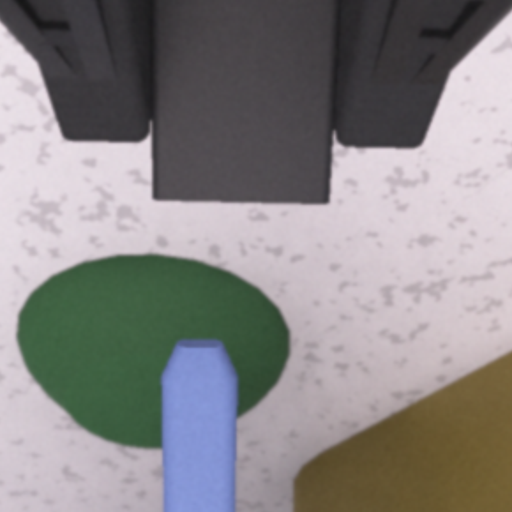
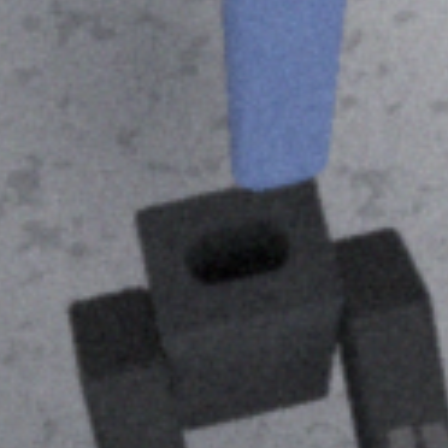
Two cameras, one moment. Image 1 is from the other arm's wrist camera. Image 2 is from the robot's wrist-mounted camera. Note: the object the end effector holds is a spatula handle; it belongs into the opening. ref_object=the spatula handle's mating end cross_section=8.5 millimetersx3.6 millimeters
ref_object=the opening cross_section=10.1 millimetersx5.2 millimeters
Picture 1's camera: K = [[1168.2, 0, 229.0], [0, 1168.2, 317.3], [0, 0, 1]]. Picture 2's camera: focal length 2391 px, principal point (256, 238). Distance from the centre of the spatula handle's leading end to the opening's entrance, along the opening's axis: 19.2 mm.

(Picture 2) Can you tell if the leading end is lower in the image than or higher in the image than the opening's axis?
higher

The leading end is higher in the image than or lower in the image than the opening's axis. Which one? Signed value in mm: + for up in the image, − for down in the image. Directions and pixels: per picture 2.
2

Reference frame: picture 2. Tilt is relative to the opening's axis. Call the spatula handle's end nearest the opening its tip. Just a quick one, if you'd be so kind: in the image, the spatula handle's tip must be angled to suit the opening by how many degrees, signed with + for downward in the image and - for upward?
+2°

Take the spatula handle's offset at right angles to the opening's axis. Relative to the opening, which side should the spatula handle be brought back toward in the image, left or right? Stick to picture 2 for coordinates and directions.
Left

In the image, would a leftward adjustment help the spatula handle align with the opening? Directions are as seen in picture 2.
Yes

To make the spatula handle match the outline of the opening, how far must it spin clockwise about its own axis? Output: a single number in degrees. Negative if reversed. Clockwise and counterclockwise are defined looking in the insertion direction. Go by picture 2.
-1

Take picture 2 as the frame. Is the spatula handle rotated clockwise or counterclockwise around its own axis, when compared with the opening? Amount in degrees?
clockwise, 1 degree

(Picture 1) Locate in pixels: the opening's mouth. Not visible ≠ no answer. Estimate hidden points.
(241, 183)

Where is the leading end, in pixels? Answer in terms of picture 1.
(199, 343)

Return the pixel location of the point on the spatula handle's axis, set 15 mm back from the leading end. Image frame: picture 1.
(199, 462)

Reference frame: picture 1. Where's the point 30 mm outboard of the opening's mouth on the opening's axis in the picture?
(235, 435)

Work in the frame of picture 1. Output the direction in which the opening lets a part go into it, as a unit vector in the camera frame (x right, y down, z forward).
[0.02, -0.91, -0.41]

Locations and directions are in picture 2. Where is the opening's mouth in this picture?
(238, 252)

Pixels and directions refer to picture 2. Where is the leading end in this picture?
(279, 173)

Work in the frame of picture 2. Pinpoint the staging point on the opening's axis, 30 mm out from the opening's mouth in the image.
(234, 164)

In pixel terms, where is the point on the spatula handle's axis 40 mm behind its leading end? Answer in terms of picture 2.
(283, 37)

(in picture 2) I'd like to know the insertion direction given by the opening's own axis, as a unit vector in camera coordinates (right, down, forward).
[0.00, 0.25, 0.97]

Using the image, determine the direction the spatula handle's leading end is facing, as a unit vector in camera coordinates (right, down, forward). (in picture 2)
[0.00, 0.21, 0.98]

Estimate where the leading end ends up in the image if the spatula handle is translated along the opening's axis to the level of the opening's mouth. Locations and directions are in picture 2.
(278, 228)

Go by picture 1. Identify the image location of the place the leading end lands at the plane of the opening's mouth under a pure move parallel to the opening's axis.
(201, 178)

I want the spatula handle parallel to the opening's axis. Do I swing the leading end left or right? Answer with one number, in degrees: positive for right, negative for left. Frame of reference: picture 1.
0

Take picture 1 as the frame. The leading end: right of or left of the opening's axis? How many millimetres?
left, 4 mm

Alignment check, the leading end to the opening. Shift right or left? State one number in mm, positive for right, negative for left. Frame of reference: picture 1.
4
